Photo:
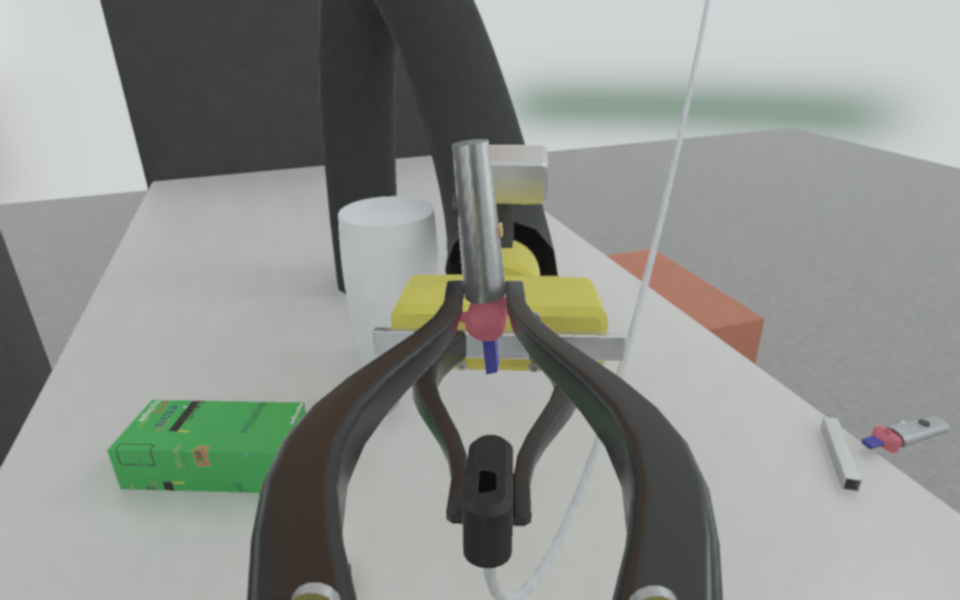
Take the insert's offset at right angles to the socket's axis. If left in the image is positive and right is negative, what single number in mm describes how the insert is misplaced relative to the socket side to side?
-1 mm

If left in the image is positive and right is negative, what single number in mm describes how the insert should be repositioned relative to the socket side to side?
+1 mm

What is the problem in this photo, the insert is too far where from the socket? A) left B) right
B

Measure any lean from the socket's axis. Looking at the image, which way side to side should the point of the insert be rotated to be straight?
Left

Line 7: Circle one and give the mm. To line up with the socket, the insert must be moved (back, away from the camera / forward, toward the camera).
Forward, toward the camera, 29 mm
